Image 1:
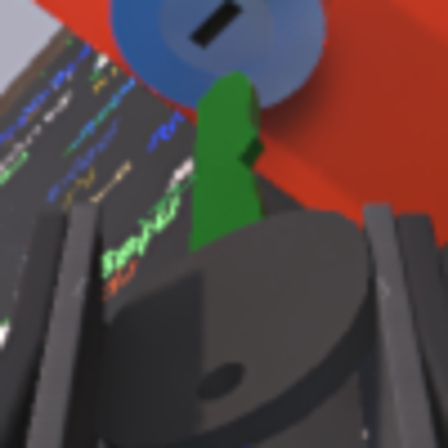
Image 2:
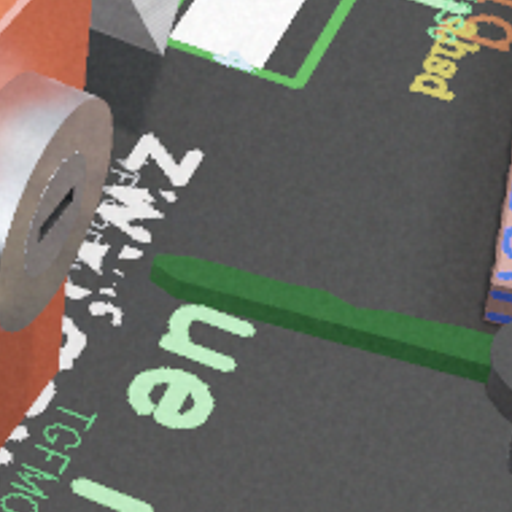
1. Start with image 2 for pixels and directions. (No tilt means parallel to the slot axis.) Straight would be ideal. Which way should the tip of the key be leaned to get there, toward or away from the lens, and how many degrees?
Away from the lens, 9°
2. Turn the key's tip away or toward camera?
away
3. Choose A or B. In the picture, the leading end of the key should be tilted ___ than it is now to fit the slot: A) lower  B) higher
B
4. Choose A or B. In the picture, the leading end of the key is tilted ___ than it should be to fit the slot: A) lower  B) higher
A
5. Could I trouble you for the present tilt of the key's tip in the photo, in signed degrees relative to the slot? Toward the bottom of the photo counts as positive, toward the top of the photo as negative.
+7°
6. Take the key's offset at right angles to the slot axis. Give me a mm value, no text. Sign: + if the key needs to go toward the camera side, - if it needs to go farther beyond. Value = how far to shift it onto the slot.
3.2
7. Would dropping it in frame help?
No
